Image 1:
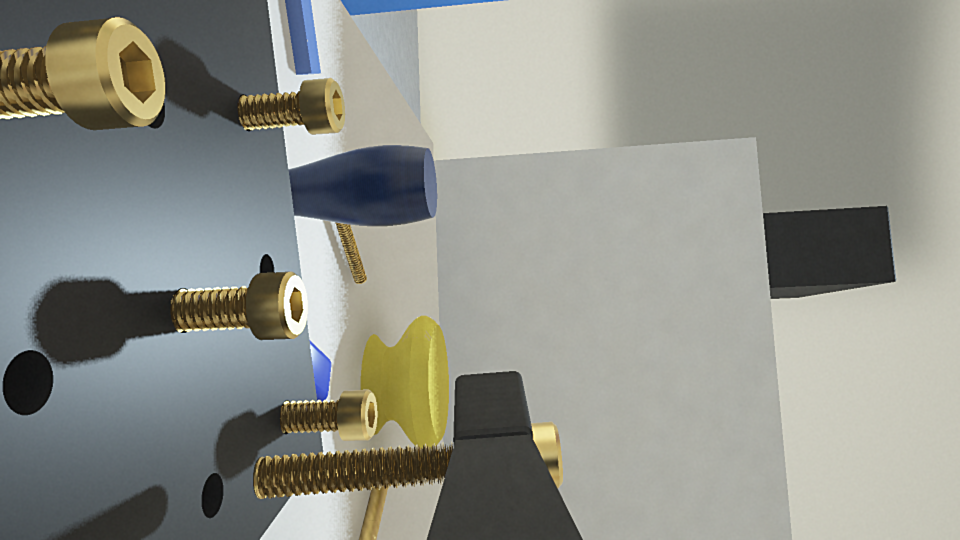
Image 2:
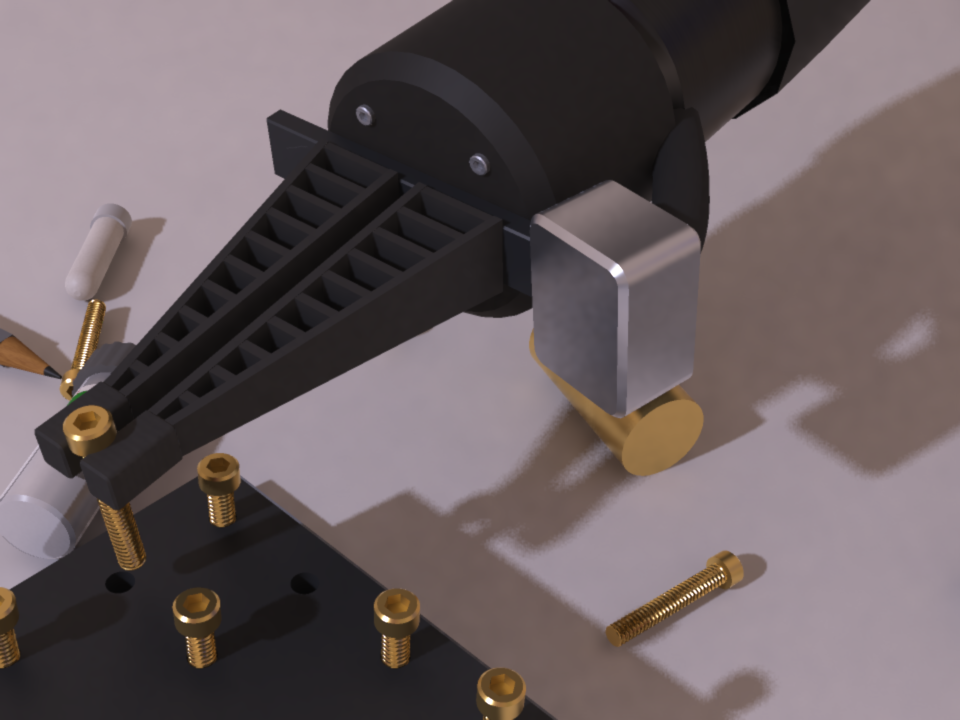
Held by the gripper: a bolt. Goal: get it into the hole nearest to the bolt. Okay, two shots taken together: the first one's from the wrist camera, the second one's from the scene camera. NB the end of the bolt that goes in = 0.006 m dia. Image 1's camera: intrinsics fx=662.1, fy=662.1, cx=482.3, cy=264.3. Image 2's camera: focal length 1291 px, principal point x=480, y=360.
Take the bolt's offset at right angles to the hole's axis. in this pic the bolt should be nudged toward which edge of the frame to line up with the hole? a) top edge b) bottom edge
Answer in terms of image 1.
b
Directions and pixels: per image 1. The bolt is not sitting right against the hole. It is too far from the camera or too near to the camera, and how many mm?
Too near to the camera, by 3.3 mm.
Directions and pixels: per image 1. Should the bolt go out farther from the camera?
Yes
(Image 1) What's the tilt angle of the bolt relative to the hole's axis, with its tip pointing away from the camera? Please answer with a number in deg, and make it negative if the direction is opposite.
-6.0
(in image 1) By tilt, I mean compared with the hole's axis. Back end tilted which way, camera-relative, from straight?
Away from the camera.
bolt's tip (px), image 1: x=259, y=477
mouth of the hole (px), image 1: x=212, y=495
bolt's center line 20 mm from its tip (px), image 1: x=398, y=466
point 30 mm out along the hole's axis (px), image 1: x=411, y=492
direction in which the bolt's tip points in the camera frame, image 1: [-1.00, 0.08, -0.01]
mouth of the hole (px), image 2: x=120, y=582
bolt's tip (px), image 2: x=132, y=560
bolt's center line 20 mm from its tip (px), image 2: x=112, y=499
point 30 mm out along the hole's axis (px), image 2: x=103, y=483
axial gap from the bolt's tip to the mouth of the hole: 8.5 mm
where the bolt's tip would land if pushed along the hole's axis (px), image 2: x=137, y=587
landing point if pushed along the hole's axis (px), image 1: x=203, y=478
